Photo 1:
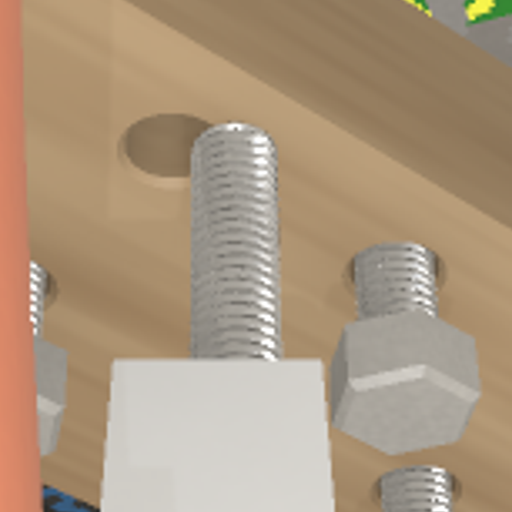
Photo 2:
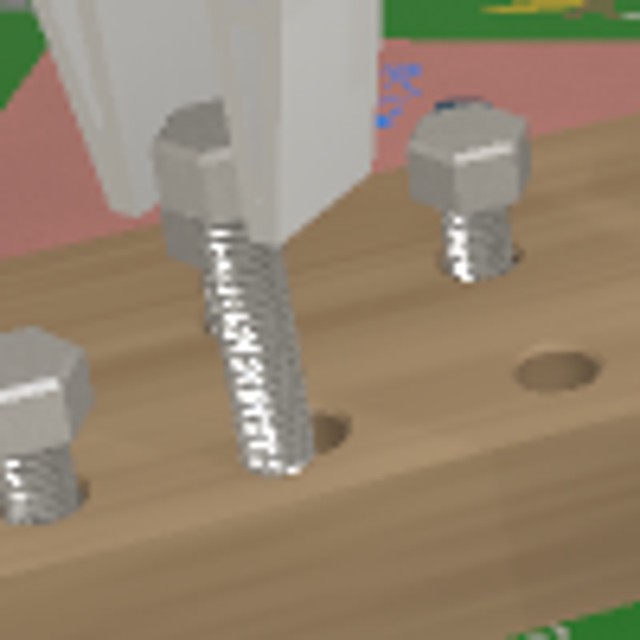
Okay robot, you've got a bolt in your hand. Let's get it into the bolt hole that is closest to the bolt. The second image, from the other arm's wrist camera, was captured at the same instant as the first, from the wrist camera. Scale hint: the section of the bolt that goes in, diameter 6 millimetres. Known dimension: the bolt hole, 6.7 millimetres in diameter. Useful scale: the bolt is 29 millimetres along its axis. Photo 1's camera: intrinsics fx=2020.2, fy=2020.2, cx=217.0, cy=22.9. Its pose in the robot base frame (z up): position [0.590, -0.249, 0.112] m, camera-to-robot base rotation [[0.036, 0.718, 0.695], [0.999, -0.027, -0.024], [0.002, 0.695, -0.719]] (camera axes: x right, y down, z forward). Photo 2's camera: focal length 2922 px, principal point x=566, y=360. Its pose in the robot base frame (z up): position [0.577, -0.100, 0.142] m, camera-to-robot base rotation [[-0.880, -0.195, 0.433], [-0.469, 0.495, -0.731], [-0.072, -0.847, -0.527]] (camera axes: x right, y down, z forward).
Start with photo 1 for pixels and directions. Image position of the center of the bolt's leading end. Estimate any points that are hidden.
x=234, y=148
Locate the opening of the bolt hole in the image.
x=172, y=151
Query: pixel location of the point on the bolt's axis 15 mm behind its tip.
x=235, y=327
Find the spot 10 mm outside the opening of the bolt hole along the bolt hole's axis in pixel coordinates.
x=170, y=265
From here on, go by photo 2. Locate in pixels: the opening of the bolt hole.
x=304, y=430
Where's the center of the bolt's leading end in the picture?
x=278, y=457
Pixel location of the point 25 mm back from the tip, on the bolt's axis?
x=229, y=170
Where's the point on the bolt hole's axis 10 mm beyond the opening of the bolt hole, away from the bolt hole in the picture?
x=288, y=321
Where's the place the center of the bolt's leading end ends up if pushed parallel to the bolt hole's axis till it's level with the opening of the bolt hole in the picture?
x=278, y=459
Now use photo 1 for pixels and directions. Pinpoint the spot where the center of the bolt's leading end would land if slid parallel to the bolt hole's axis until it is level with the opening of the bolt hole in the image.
x=234, y=146
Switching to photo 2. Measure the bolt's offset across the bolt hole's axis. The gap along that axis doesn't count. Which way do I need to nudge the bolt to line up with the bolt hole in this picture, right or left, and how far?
Right, 2 mm
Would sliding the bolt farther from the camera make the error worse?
No
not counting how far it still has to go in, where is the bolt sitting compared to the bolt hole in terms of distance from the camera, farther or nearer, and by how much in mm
nearer, 4 mm
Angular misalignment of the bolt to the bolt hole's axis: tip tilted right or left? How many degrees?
Right, 1°
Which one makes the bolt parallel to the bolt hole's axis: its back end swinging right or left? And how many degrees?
Right, 1°
